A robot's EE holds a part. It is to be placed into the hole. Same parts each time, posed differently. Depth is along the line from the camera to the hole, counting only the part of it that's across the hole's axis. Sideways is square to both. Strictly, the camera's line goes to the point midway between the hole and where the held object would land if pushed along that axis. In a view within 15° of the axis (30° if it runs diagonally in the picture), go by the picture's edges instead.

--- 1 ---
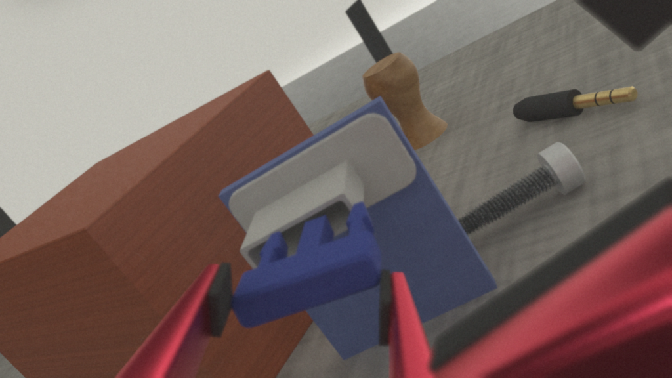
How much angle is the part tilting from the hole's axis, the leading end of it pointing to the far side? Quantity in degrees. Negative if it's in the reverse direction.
2

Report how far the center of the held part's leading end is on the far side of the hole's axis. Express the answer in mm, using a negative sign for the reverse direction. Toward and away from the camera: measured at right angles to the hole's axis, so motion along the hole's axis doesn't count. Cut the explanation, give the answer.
-5

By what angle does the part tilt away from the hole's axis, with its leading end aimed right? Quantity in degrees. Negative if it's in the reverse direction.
1

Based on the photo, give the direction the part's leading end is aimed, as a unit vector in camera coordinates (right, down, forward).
[0.08, -0.36, 0.93]

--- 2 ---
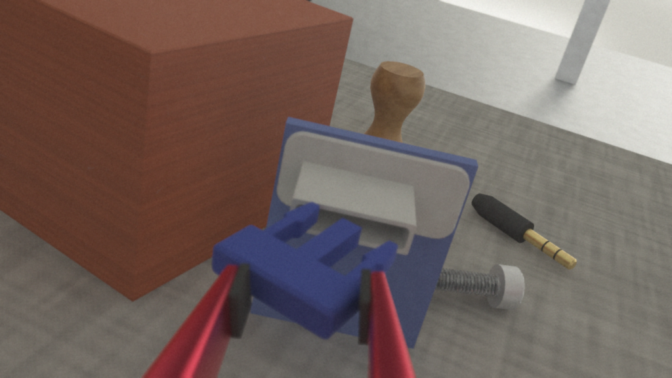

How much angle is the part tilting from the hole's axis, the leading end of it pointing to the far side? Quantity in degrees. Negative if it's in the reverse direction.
1

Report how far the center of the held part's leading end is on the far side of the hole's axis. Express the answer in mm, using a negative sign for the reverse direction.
-3

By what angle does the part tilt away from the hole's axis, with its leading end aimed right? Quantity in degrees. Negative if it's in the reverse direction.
29

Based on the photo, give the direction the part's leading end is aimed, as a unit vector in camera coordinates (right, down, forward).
[0.55, -0.33, 0.77]

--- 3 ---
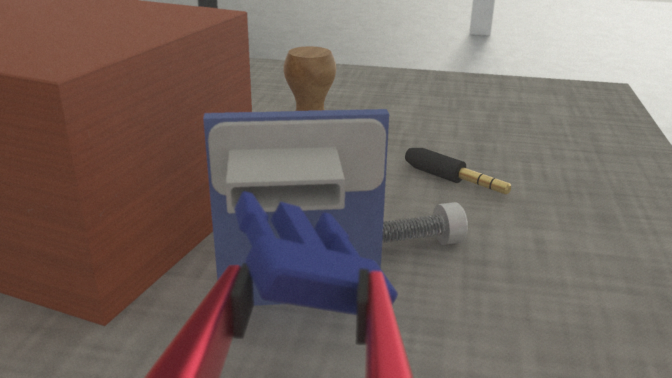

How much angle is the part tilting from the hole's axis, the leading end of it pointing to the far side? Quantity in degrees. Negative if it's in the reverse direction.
-6

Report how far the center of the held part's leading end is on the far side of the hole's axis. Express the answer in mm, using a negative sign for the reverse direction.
-6

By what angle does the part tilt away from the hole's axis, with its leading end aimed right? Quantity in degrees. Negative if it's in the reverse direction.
-16

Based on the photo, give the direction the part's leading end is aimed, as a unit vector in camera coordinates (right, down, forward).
[-0.37, -0.50, 0.78]

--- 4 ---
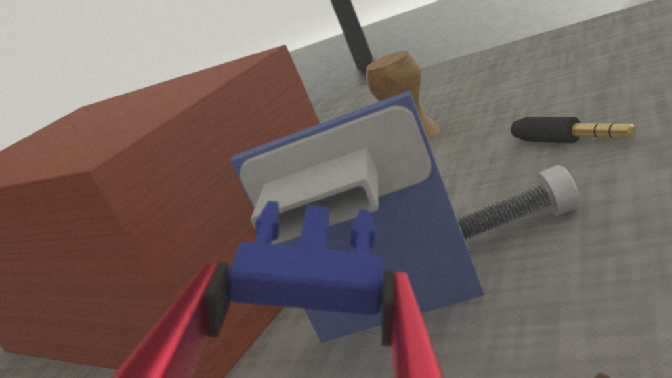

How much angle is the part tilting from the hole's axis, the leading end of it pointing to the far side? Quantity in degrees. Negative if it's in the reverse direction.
-4

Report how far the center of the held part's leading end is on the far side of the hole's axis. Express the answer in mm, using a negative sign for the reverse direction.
-3

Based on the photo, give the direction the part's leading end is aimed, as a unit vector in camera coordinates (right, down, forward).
[0.07, -0.47, 0.88]

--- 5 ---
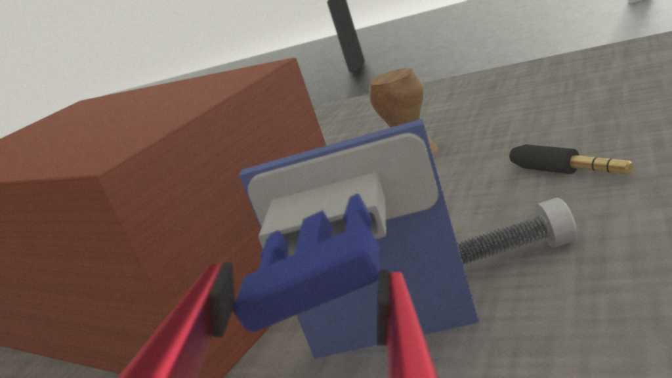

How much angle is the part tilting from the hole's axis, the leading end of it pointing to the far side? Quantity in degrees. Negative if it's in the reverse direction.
0

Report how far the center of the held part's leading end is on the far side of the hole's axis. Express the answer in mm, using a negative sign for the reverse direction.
-6

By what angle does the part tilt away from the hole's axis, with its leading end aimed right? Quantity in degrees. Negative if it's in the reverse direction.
0

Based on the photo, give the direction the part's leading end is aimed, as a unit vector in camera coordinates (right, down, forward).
[0.06, -0.41, 0.91]

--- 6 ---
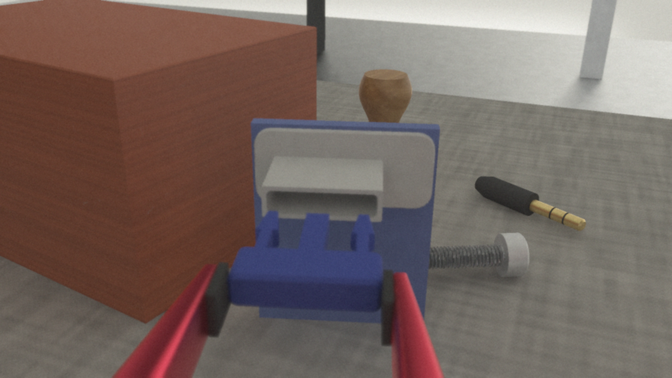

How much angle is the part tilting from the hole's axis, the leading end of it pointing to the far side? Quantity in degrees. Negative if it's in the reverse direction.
0

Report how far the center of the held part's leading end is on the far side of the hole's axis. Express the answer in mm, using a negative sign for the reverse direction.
0

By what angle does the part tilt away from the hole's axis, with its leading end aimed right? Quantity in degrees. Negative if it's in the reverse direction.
0

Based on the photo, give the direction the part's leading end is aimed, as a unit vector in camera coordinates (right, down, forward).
[0.06, -0.41, 0.91]

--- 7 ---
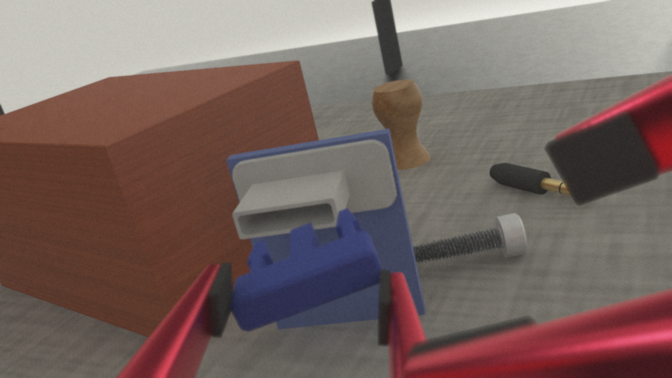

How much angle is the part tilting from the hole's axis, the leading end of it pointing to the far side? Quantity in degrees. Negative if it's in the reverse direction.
11

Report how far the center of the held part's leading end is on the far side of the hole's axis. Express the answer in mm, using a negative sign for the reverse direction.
-16

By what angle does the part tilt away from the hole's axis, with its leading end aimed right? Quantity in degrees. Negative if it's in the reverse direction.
-8

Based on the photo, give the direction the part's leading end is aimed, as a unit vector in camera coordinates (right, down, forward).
[-0.06, -0.29, 0.95]

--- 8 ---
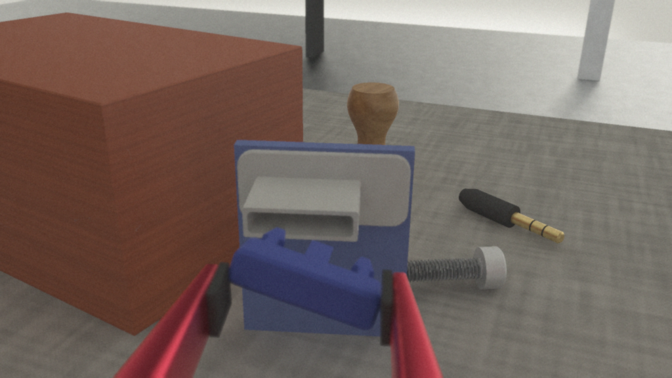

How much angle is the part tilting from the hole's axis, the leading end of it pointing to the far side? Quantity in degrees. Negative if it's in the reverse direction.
16

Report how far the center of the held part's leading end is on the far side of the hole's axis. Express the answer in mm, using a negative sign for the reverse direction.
-2

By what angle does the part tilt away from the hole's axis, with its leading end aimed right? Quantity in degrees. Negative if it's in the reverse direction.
4

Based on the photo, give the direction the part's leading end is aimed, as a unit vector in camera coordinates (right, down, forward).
[0.08, -0.13, 0.99]
